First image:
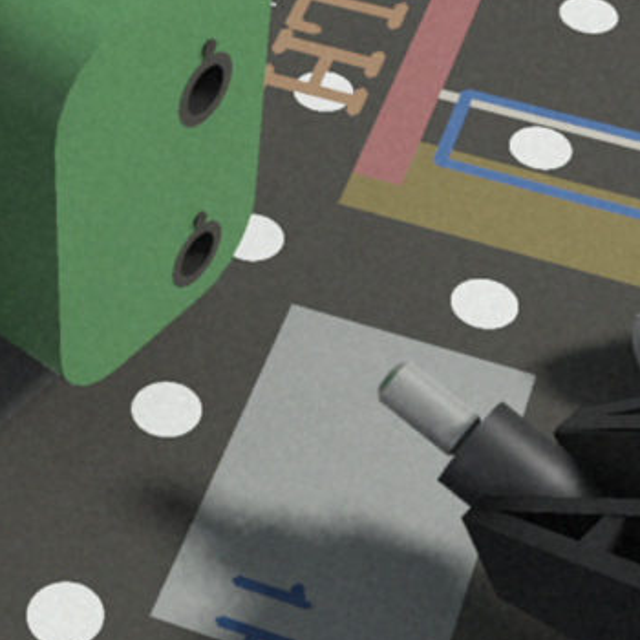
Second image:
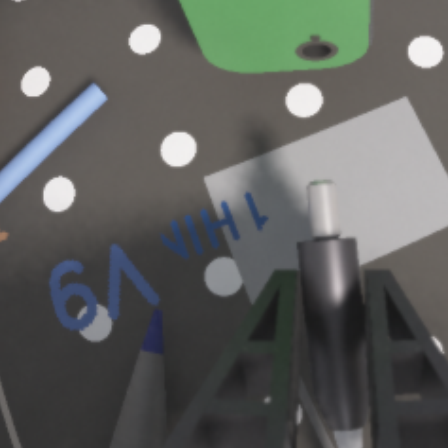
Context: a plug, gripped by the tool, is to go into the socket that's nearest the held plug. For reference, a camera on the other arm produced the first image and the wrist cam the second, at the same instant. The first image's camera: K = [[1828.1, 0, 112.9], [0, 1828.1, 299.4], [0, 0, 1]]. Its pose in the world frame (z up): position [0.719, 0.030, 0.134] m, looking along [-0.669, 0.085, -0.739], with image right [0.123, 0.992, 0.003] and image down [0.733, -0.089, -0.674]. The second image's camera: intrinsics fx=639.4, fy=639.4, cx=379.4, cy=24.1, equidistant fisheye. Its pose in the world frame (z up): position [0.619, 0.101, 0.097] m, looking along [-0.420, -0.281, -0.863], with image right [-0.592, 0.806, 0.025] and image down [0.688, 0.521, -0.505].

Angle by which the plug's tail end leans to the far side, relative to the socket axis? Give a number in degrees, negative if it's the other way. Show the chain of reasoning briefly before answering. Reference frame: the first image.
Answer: If it were straight, the plug would be seen about 72° from end-on
It's seen about 83° from end-on
Its tail end leans 83 - 72 = 11° to the far side, so its tip points to the near side
So: 11

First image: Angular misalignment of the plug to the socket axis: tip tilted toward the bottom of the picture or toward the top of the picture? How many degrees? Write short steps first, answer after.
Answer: Tip at (388, 376)
10 mm back along its center line: (462, 435)
If it were straight, that would be at (466, 424)
The difference has a component of 11.1 px toward the bottom of the picture
At about 9.46 px/mm, that's 11.1 / 9.46 = 1.2 mm
Its tail end leans asin(1.2 / 10) = 7° that way, so its tip points toward the top of the picture
So: up, 7 deg
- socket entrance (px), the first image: (196, 254)
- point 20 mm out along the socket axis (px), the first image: (337, 341)
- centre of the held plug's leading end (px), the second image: (320, 180)
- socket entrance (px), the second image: (316, 51)
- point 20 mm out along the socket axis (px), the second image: (321, 144)
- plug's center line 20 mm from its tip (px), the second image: (331, 288)
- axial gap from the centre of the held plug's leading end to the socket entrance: 27.3 mm
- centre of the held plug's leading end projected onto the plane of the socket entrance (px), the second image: (313, 50)
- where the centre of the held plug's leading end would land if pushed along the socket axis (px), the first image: (193, 254)
